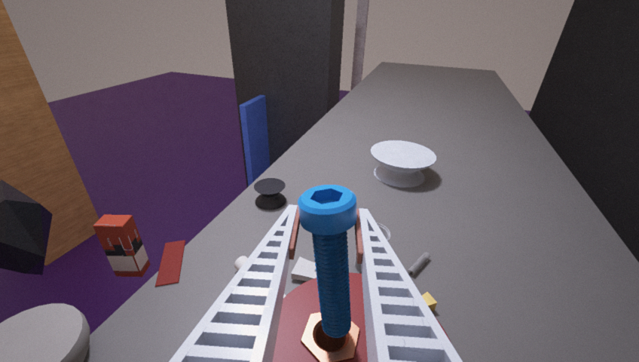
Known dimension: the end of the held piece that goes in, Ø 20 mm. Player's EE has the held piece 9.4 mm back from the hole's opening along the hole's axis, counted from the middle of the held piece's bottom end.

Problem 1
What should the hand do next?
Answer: Swing the held piece's top 7° to the right and 5° toward the viewer, pivoting on its tip. Shift the held piece 3.4 mm to the left and 0.6 mm toward the viewer. Then slide it straight in.
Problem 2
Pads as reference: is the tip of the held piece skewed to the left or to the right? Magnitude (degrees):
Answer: Right, 6°
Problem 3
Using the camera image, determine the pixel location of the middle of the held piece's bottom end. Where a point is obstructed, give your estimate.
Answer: [336, 325]
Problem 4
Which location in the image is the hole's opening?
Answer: [330, 334]
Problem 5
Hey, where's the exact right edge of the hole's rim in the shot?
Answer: [346, 336]
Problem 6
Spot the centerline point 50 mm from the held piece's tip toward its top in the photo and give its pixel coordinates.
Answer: [332, 266]
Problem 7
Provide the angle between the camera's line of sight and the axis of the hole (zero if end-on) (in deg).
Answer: 33°
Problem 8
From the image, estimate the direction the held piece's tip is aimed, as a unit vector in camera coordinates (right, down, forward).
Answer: [0.09, 0.90, 0.43]
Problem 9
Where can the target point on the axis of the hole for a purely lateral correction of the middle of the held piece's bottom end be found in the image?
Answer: [331, 325]
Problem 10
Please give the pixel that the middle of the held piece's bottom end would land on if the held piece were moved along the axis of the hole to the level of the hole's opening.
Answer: [335, 333]
